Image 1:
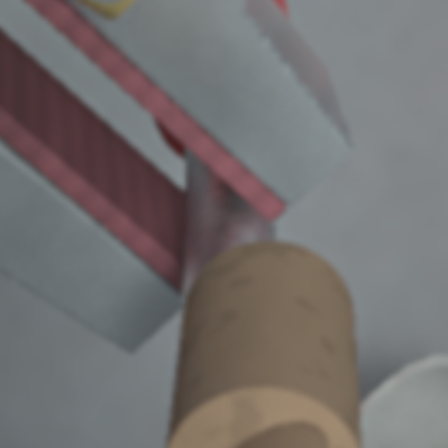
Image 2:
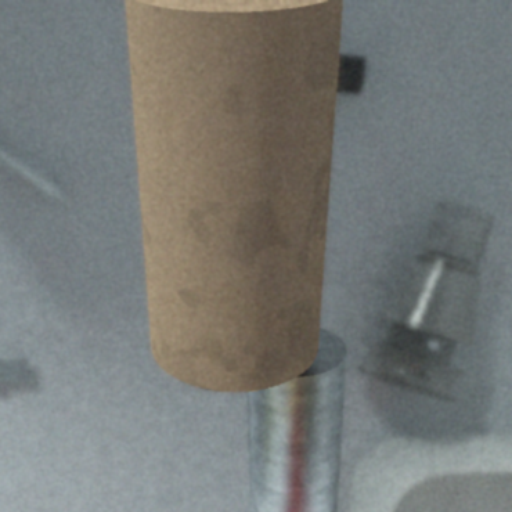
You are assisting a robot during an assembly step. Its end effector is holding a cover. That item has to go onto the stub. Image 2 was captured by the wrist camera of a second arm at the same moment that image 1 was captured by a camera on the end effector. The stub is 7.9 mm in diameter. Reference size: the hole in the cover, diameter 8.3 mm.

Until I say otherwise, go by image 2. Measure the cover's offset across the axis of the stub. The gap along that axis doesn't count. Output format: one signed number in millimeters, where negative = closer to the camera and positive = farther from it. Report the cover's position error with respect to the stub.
-1.5
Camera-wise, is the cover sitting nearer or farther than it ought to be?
nearer
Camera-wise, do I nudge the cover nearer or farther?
farther
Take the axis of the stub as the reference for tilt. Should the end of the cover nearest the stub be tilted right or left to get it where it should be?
right
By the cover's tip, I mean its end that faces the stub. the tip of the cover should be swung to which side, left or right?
right
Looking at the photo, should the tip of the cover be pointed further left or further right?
It should be pointed further right.
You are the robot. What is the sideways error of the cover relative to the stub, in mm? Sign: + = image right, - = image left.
-4.7 mm
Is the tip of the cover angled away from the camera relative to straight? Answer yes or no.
yes
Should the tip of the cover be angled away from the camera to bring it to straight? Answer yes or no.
no
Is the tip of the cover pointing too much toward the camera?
No
